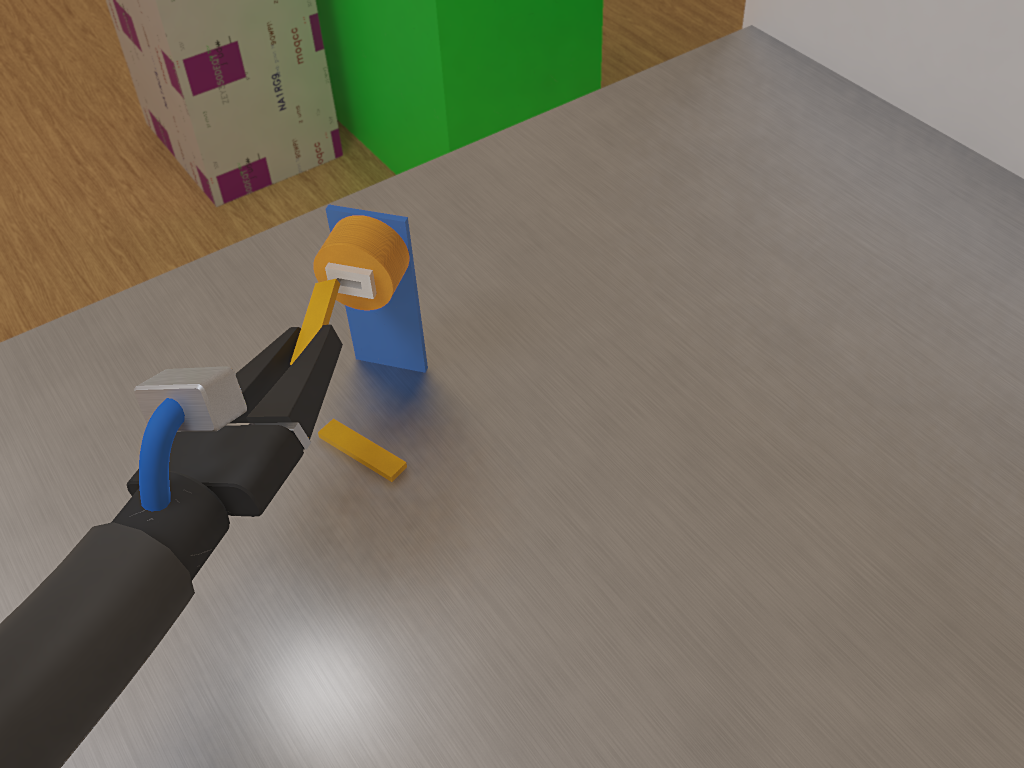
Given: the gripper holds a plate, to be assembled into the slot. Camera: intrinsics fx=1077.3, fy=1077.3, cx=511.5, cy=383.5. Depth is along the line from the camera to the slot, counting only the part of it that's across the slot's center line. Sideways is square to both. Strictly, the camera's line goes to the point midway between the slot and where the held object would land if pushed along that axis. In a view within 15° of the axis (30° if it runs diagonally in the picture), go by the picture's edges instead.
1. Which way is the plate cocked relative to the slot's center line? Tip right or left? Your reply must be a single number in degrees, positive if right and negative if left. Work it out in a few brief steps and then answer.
Tip at x=327, y=283
30 mm back along its center line: x=317, y=319
If it were straight, that would be at x=308, y=315
The difference has a component of 9.5 px right
At about 1.69 px/mm, that's 9.5 / 1.69 = 5.6 mm
Its back end leans asin(5.6 / 30) = 11° that way, so its tip points left
Final answer: -11

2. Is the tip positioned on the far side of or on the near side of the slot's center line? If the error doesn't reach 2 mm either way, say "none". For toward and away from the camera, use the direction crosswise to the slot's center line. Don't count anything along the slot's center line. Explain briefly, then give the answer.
Tip at x=327, y=283, slot at x=349, y=283
Gap along the axis ≈ 2.5 mm
Pushed straight in, it lands at x=329, y=280
Its miss has a component of 7.9 px to the far side
Scale that way ≈ 1.06 px/mm
Offset = 7.9 / 1.06 = 7.5 mm
Final answer: far side

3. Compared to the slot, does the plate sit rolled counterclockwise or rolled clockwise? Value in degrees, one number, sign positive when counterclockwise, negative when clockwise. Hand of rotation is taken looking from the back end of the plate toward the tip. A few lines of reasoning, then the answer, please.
Across its tip, its midline runs from x=317, y=285 to x=338, y=280
Matched to the slot, that would run from x=316, y=282 to x=339, y=283
So it's rolled about 21° counterclockwise
Final answer: 21

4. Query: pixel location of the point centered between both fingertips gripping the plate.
x=317, y=334

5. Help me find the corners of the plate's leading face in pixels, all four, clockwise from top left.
x=315, y=283, x=336, y=278, x=340, y=283, x=319, y=288

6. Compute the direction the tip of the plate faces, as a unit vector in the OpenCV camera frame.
[0.12, -0.78, 0.61]

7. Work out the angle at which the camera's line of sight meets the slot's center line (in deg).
49°

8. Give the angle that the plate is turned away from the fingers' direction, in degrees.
16°

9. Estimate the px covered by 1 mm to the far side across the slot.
1.1

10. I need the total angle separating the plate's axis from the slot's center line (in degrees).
11°

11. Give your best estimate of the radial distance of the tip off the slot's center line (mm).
13.5 mm
